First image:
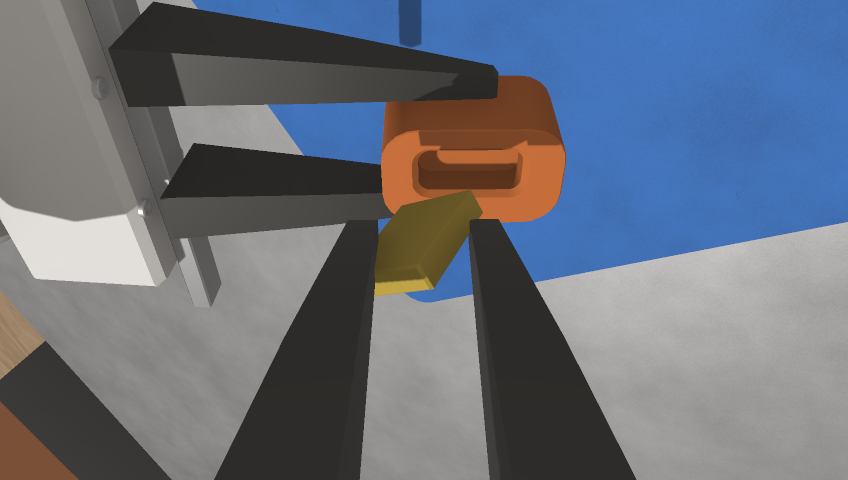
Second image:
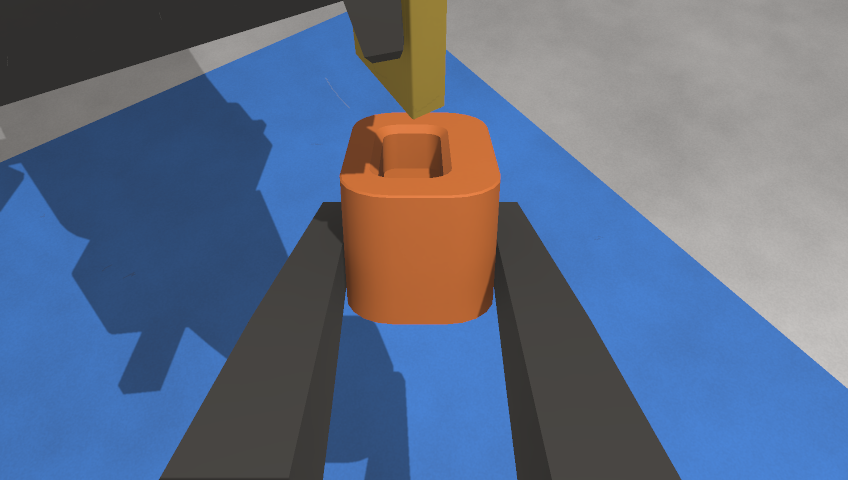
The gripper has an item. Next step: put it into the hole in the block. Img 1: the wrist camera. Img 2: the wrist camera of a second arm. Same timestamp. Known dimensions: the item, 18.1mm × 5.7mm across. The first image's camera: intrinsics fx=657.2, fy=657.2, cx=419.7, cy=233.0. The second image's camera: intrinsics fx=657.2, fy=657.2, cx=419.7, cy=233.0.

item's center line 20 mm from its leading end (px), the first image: [396, 269]
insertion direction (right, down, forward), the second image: [0.00, 0.88, 0.47]
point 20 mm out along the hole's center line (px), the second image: [410, 31]
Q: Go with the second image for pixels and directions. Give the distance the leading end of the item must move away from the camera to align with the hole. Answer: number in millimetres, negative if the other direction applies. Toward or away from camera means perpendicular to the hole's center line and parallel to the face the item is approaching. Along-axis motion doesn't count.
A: 6.7
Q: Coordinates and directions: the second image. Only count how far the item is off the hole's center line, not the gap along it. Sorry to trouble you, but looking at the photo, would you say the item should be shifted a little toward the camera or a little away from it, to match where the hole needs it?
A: away
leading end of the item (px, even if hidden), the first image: [441, 207]
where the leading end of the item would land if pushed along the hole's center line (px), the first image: [440, 167]
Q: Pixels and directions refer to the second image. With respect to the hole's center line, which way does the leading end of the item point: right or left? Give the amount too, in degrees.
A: right, 1°
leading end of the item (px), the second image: [398, 80]
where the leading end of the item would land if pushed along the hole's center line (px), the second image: [399, 163]
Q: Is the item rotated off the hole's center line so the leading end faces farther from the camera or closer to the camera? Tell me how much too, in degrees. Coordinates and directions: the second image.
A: farther, 26°
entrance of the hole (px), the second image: [411, 148]
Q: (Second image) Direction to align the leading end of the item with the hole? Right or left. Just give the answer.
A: right
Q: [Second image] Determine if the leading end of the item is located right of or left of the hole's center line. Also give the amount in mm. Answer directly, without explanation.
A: left, 2.0 mm
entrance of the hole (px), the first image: [470, 174]
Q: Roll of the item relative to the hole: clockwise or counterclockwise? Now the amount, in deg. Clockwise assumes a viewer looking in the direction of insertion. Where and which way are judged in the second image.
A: counterclockwise, 31°
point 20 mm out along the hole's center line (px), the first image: [476, 234]
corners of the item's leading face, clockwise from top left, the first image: [404, 205], [470, 189], [481, 210], [415, 224]
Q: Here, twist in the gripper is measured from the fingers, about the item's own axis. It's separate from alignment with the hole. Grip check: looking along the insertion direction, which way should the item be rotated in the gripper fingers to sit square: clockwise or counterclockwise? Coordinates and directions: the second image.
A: Clockwise
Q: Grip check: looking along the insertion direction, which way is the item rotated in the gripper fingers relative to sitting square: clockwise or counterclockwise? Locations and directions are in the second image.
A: Counterclockwise
